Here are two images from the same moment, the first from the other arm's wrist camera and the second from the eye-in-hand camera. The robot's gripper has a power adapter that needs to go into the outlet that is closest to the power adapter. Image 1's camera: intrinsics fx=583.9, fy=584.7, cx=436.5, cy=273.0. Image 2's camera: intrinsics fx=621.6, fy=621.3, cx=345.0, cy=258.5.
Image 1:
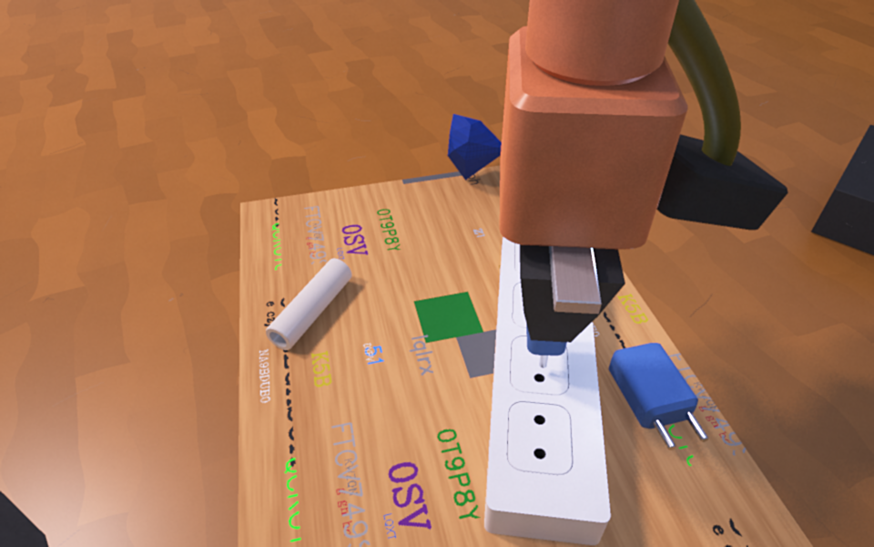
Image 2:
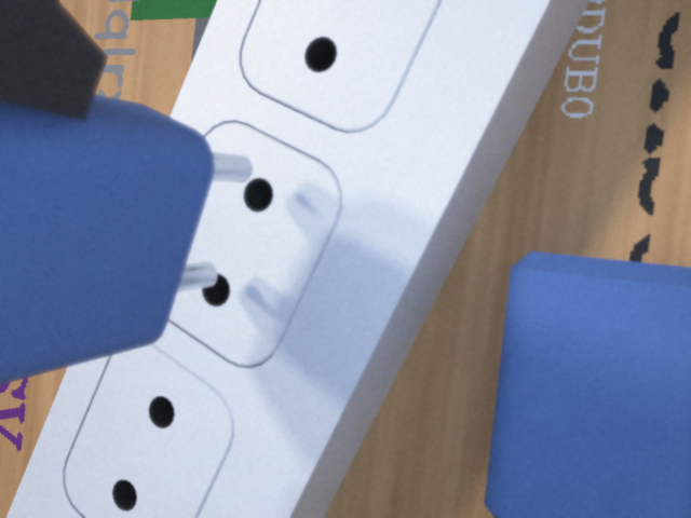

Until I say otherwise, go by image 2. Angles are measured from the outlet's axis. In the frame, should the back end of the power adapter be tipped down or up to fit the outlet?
up
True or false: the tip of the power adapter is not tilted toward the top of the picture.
False
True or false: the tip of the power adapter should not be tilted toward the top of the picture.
True
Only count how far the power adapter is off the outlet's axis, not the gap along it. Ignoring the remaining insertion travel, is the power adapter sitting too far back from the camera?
No.
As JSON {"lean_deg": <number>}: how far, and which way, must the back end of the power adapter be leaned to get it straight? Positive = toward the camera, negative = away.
{"lean_deg": 4}
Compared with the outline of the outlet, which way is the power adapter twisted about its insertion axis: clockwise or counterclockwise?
It's twisted counterclockwise.
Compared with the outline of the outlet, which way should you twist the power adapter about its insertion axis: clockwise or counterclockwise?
Twist it clockwise.
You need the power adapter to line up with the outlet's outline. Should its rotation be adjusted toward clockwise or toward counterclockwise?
It should be adjusted toward clockwise.
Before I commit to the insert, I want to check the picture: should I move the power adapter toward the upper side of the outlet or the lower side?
Move it toward the lower side in the picture.
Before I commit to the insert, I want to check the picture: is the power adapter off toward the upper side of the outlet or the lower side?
It's off toward the upper side in the picture.
